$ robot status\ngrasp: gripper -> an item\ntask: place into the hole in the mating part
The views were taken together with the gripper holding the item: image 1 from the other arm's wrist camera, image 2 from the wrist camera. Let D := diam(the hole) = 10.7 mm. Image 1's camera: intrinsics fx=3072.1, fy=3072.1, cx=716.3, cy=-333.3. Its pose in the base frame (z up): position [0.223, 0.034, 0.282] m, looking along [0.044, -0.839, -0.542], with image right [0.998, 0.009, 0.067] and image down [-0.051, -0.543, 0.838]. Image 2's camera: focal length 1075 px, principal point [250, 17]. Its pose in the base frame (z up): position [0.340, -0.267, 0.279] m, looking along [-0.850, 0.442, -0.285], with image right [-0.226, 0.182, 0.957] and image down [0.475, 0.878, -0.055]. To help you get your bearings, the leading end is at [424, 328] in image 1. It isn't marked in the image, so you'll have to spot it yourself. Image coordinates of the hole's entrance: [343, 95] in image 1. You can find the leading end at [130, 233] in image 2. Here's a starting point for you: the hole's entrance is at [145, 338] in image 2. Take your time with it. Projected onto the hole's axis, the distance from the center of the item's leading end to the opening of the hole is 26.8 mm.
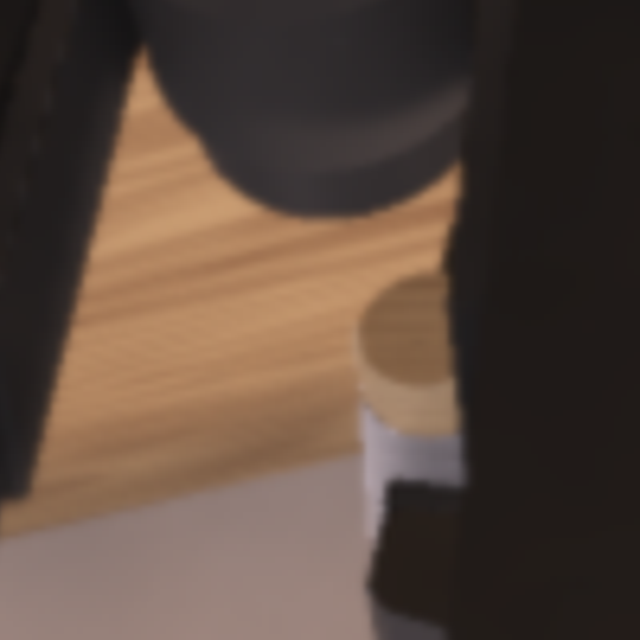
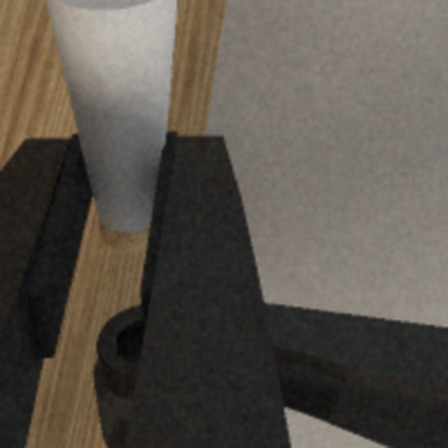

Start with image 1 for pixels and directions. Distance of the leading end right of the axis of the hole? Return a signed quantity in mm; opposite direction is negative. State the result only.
+1.9

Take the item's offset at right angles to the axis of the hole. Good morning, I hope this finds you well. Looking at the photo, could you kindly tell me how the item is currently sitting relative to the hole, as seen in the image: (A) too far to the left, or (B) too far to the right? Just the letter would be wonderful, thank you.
B

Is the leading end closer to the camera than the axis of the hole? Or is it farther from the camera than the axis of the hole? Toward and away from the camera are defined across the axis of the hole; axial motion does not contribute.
Closer

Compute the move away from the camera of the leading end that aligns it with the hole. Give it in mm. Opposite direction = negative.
+1.1

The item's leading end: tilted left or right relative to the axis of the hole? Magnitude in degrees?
Left, 1°

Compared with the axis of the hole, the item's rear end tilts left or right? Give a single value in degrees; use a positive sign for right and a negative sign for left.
+1

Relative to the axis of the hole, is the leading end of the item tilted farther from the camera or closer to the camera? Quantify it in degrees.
Farther, 3°
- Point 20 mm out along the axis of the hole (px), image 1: [381, 268]
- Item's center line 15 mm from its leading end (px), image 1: [451, 446]
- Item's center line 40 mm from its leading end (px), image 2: [114, 31]
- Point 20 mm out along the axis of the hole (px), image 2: [134, 255]
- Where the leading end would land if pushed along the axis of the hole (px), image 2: [145, 347]
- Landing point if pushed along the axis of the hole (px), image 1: [378, 102]

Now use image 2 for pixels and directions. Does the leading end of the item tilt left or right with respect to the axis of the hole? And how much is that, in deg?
Left, 2°
